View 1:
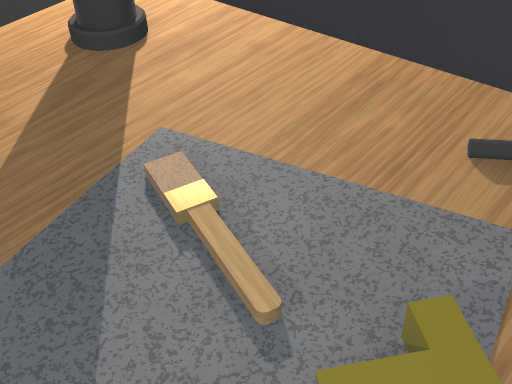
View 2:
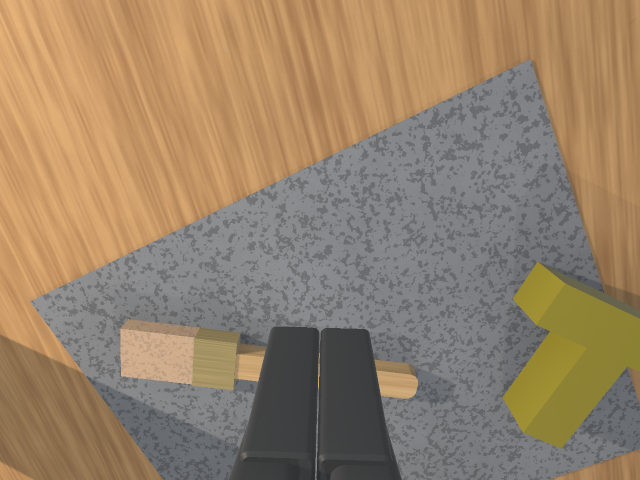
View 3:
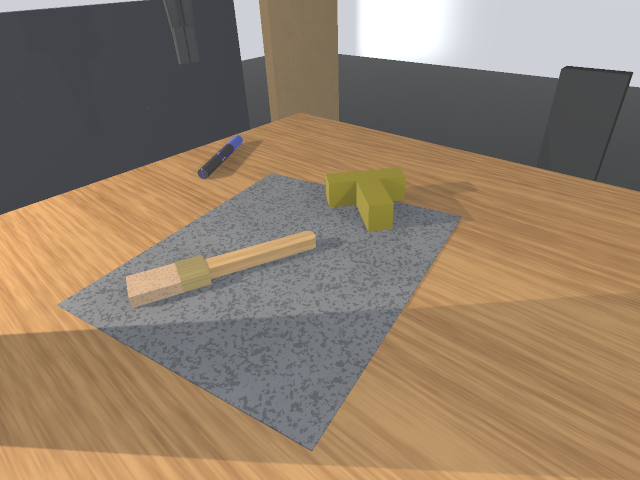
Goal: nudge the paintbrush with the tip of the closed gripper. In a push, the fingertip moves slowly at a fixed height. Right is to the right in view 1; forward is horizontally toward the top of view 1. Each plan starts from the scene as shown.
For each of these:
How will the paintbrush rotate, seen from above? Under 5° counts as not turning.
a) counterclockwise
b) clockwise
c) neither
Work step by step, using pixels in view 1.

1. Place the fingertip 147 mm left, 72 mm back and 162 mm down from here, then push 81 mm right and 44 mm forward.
Center of mass: [202, 217]
Path: [157, 258] to [273, 213]
Looking along the push, its line passes 25 mm right of the center of mass.
Pushing on the right turns it counterclockwise.
Answer: a

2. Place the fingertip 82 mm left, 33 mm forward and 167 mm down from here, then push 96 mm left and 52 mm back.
Center of mass: [202, 217]
Path: [252, 168] to [126, 214]
Looking along the push, its line passes 36 mm right of the center of mass.
Pushing on the right turns it counterclockwise.
Answer: a

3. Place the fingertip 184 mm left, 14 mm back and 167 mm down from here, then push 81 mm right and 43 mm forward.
Center of mass: [202, 217]
Path: [120, 210] to [227, 172]
Looking along the push, its line passes 42 mm left of the center of mass.
Pushing on the left turns it clockwise.
Answer: b
